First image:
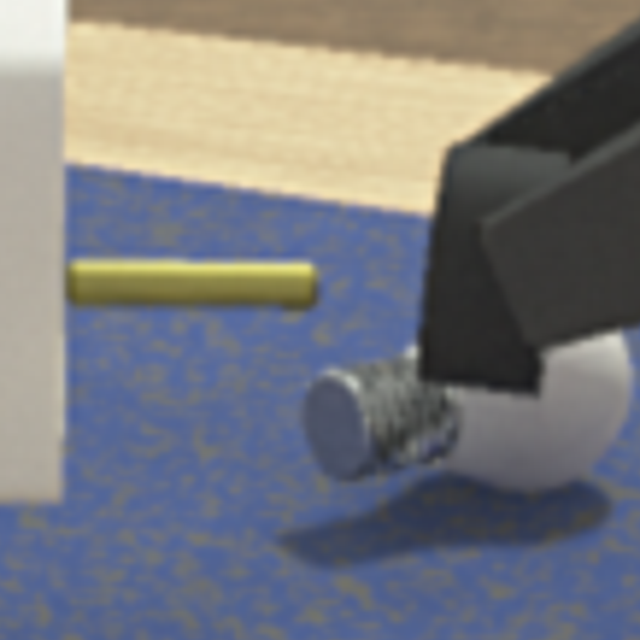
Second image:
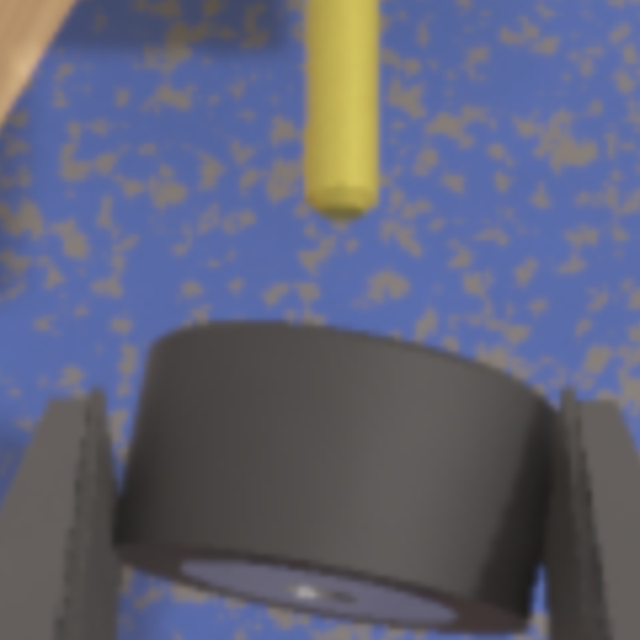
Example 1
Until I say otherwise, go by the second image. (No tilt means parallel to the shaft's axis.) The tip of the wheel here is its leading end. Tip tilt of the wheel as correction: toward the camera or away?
As correction, the tip should be tilted 3° away from the camera.
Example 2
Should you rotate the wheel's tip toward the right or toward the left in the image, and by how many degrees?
Toward the left, 10°
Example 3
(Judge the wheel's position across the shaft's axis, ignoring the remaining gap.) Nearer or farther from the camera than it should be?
nearer
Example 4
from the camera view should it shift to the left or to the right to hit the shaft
to the left
